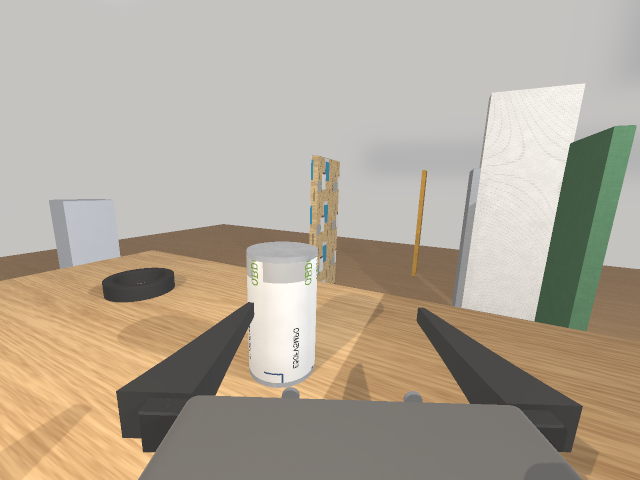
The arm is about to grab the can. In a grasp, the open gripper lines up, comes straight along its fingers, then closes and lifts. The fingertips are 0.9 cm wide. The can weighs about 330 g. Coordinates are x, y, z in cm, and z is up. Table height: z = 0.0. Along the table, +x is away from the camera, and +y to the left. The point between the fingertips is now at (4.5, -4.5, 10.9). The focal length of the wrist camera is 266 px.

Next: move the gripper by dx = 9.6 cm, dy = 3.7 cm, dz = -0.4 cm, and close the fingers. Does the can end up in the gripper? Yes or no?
Yes

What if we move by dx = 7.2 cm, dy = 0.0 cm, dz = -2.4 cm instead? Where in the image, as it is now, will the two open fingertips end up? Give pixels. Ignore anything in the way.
(274, 298) and (384, 301)

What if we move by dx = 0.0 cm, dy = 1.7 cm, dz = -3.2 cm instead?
(226, 357) and (383, 362)
